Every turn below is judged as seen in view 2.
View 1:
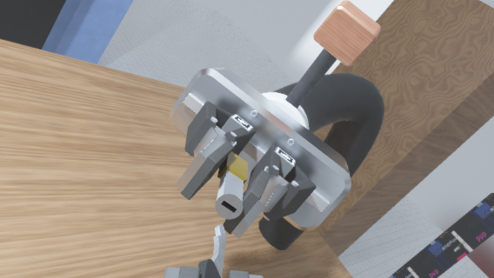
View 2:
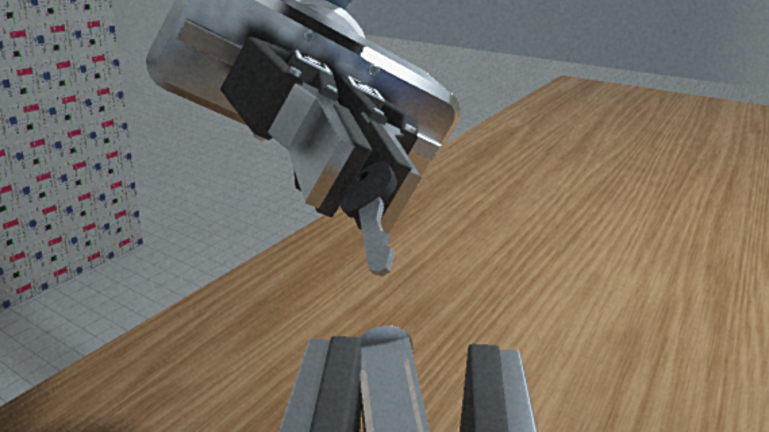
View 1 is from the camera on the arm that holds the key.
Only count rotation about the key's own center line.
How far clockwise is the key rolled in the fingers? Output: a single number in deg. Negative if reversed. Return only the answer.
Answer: 25.1
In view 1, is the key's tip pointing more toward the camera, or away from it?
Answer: Away
